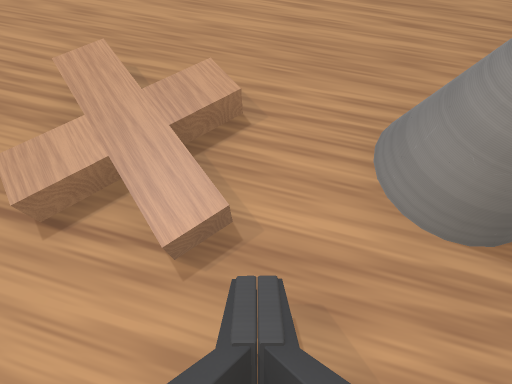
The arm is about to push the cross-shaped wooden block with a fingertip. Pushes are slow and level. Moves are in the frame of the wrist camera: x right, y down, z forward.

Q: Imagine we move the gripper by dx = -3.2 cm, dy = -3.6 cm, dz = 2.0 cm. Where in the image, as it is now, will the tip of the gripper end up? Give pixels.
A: [178, 193]

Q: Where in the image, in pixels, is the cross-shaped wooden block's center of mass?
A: [133, 132]

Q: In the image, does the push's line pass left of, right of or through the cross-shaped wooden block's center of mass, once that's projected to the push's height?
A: Through it

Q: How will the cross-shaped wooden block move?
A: It slides along with almost no turn.
